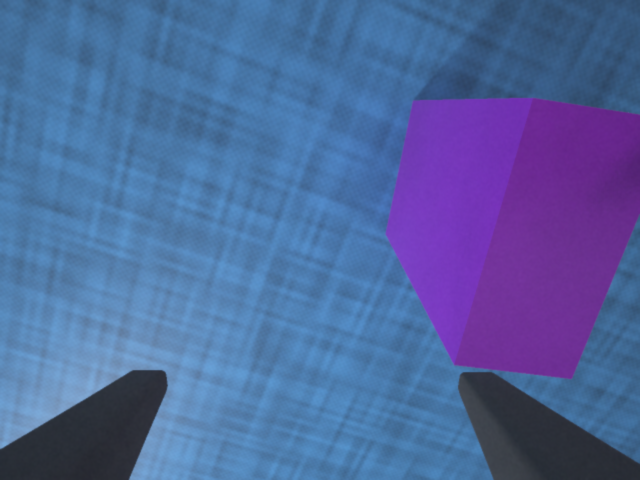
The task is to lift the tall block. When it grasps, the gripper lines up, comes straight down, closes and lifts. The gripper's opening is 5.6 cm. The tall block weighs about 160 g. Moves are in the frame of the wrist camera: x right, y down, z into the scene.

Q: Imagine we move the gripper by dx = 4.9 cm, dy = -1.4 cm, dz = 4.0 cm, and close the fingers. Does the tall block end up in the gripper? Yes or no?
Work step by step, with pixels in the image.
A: Open fingertips: (387, 282) and (579, 284)
Their height above the table: 7.5 cm
Way in: clear.
The fingers overlap it by 2.6 cm from their tips.
Width at the pads: 3.0 cm
Once gripped, the pads press on it about 5° from head-on.
Weight: about 160 g
Center of mass: (470, 201), 1.9 cm horizontally from the middle of where it's gripped
The pads can hold that.
Answer: Yes

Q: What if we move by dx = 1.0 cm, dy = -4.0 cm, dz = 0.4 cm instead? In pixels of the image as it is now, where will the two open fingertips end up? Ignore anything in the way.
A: (224, 174) and (500, 178)

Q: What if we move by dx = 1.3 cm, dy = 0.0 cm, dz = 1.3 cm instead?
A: (249, 359) and (498, 361)

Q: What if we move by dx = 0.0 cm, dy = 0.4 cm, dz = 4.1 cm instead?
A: (220, 345) and (410, 346)

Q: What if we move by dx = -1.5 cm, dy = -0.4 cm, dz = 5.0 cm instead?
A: (178, 313) and (355, 314)
